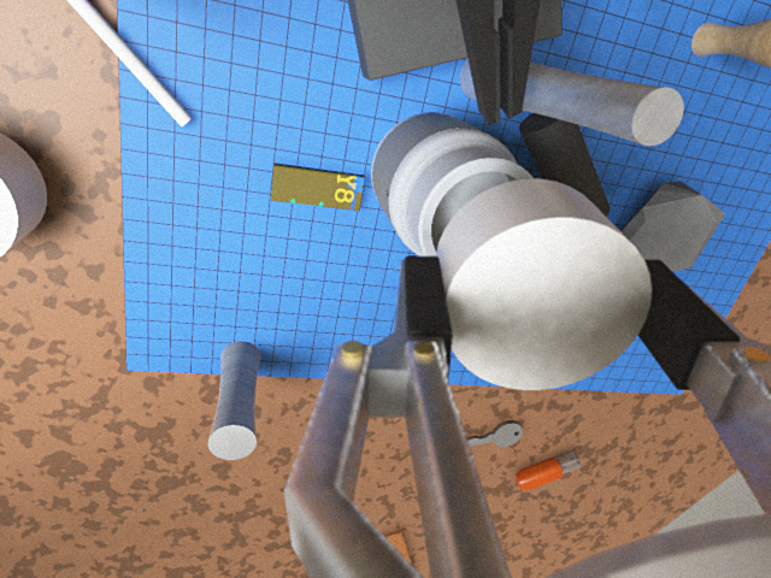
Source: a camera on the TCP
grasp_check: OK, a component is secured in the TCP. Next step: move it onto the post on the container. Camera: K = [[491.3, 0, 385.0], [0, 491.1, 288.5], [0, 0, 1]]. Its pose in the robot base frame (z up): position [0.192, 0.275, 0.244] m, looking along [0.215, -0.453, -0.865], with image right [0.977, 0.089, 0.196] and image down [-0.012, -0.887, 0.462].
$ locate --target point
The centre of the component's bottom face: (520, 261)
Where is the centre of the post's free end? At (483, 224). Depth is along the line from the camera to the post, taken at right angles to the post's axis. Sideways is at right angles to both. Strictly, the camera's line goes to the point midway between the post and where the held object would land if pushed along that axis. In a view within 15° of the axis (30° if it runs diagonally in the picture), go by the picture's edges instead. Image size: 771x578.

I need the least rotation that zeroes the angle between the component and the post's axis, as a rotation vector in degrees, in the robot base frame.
[-4, 12, 0]

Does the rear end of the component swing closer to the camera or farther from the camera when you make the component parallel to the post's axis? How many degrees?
7° farther

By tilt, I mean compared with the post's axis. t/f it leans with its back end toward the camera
true

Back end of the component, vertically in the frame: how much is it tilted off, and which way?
10°, down

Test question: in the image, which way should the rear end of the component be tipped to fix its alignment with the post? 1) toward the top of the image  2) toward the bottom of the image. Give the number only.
1

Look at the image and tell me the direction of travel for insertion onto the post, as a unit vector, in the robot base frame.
[0.00, 0.00, -1.00]

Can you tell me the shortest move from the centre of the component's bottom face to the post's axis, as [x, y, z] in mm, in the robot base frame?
[0.1, 0.3, 0.0]
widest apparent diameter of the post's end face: 129 px
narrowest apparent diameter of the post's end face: 109 px
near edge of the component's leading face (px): (464, 205)
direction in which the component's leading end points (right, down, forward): [0.02, -0.51, 0.86]
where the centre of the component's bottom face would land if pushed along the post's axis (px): (482, 225)
